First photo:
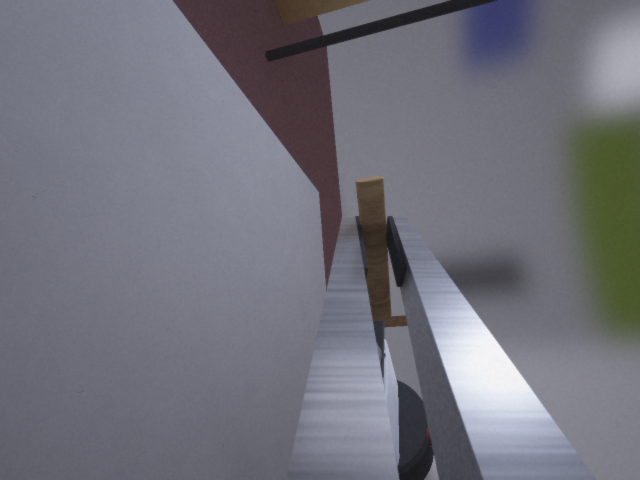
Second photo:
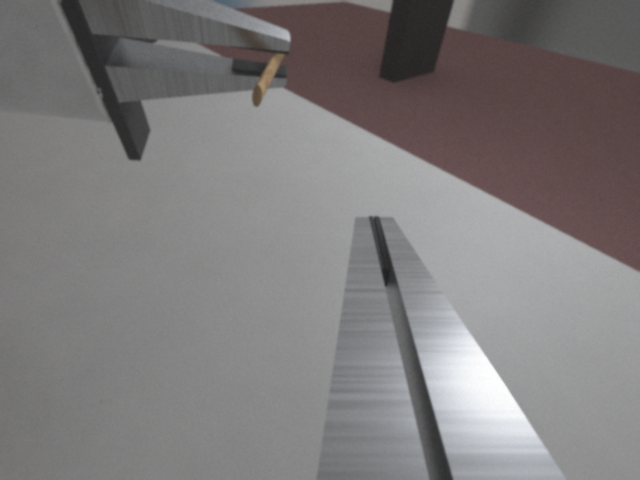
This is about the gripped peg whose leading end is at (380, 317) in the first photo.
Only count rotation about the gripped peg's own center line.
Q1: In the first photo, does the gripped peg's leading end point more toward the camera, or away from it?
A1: Away
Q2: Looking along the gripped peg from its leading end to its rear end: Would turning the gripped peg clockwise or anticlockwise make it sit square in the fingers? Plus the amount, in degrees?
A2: 5° anticlockwise
